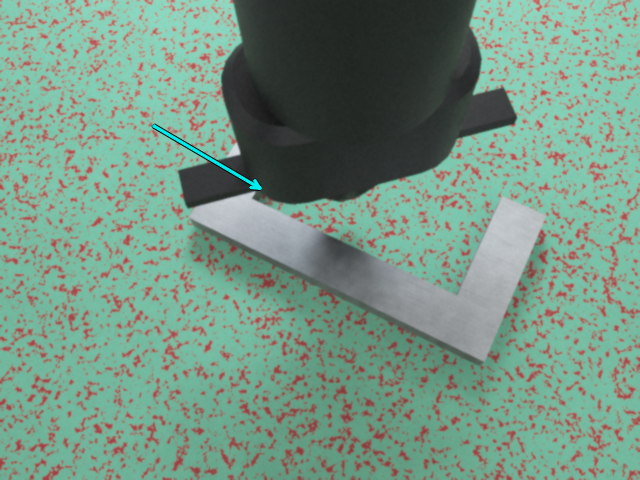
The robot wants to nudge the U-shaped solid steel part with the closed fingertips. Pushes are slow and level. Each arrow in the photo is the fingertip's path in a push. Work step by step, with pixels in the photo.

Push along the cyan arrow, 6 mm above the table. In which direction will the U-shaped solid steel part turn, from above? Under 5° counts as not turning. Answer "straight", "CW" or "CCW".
Center of mass: [355, 240]
Path: [153, 126] to [259, 188]
Looking along the push, its line passes 2 mm right of the center of mass.
That leaves almost no lever to turn it.
Answer: straight
